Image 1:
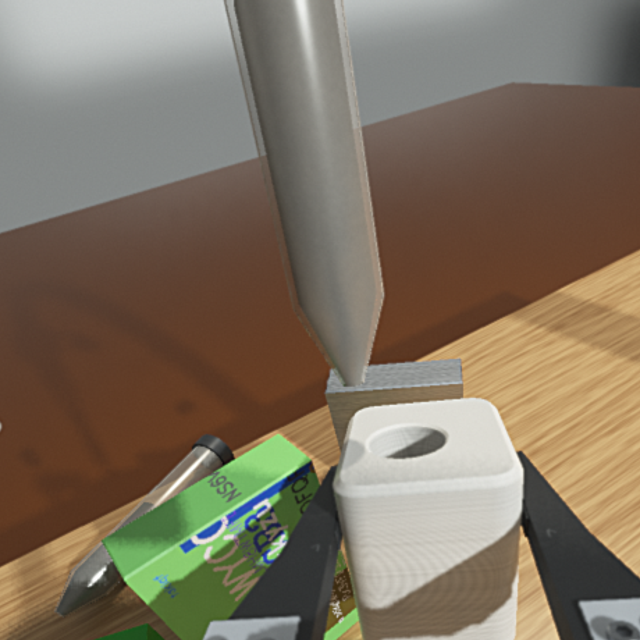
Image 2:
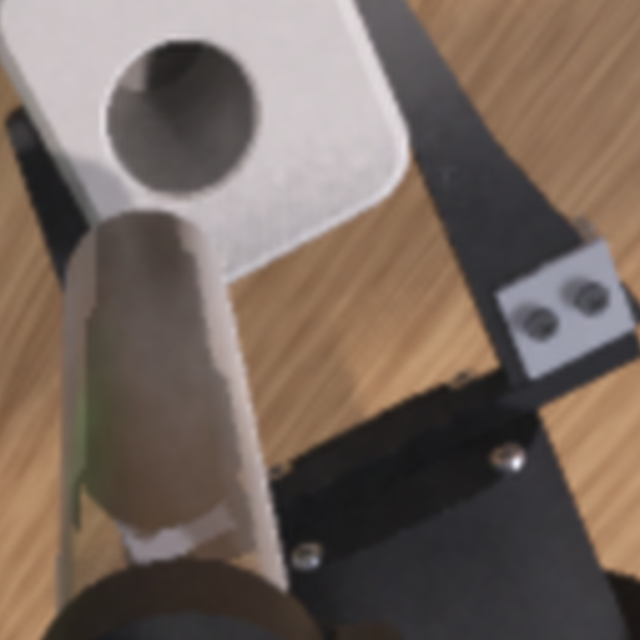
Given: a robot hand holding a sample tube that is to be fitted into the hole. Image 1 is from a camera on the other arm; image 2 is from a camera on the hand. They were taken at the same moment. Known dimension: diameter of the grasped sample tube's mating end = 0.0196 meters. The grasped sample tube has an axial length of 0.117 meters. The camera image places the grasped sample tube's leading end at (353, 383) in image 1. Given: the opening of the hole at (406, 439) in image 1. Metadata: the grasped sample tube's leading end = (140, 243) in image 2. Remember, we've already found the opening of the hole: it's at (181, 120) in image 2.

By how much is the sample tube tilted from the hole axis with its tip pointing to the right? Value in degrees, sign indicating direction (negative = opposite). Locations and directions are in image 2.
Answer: +3
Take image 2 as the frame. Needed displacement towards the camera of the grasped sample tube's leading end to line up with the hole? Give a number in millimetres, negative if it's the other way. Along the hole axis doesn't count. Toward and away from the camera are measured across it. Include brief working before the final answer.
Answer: Image 2: tip at (140, 243), hole at (181, 120)
Image 1: tip at (353, 383), hole at (406, 439)
Let g be the gap along the axis, d the offset away from image 2's camera, and s the offset to the right in image 2
s ≈ -9.8 mm
In image 2 it looks 11.8 mm out along the axis: 0.3 g + 0.95 d + 0.06 s = 11.8
In image 1 it looks 13.9 mm out along the axis: 0.91 g - 0.41 d - 0.08 s = 13.9
Solving: g = 17.8 mm, d = 7.4 mm
=> +7.4
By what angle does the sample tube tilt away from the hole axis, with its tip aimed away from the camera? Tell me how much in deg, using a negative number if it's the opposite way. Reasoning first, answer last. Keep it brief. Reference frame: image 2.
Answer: If it were straight, the sample tube would be seen about 20° from end-on
It's seen about 18° from end-on
Its tail end leans 20 - 18 = 2° nearer to the camera, so its tip points further from the camera
=> +2
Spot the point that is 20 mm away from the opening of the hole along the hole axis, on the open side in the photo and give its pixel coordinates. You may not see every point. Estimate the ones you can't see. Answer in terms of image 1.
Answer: (399, 362)
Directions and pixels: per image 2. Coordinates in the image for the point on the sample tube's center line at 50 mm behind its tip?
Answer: (153, 395)
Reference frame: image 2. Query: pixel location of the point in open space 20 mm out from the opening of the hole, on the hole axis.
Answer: (198, 167)
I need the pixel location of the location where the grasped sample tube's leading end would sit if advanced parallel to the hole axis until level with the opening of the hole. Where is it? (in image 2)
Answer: (129, 198)
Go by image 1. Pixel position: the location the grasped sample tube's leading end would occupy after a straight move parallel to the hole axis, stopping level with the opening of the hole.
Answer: (363, 452)
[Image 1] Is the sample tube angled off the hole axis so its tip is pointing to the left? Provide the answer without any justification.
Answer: No
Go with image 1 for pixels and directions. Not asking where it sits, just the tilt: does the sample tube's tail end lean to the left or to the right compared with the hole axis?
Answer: Left
